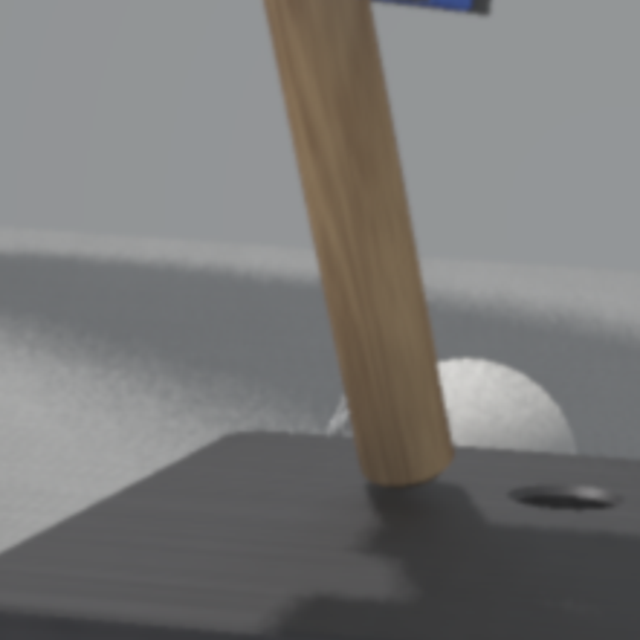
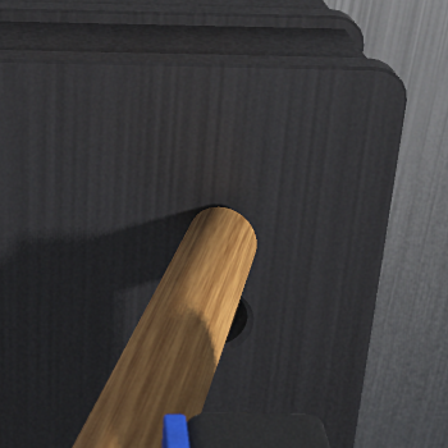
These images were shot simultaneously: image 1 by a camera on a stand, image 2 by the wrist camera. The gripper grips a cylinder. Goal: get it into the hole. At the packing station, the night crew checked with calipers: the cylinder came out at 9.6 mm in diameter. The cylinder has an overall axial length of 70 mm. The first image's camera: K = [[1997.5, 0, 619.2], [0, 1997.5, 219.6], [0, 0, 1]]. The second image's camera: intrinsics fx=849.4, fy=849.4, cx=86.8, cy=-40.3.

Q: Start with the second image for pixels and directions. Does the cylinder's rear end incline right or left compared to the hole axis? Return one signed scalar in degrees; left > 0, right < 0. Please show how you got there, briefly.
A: Tip at (223, 235)
30 mm back along its center line: (170, 358)
If it were straight, that would be at (266, 406)
The difference has a component of 83.3 px left
At about 9.25 px/mm, that's 83.3 / 9.25 = 9.0 mm
Its rear end leans asin(9.0 / 30) = 17° that way, so its tip points right
Answer: 17
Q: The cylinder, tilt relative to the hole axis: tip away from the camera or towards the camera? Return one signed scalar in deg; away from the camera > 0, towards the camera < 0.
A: 13
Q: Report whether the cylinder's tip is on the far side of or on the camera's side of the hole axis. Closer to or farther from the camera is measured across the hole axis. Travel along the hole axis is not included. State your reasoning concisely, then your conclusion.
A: The second image: tip at (223, 235), hole at (214, 321)
The first image: tip at (409, 470), hole at (565, 497)
Let g be the gap along the axis, d the offset away from the second image's camera, and s the offset to the right in the second image
s ≈ 4.1 mm
In the second image it looks -10.7 mm out along the axis: 0.66 g + 0.75 d - 0.02 s = -10.7
In the first image it looks 1.9 mm out along the axis: 0.98 g + 0.02 d + 0.2 s = 1.9
Solving: g = 1.4 mm, d = -15.4 mm
Answer: camera's side
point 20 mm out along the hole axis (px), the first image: (576, 298)
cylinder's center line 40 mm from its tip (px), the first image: (336, 98)
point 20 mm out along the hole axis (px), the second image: (236, 433)
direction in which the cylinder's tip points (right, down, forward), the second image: [0.34, -0.14, 0.93]
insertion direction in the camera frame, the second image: [0.00, -0.30, 0.95]
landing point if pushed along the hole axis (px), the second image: (222, 229)
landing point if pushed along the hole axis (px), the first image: (408, 484)
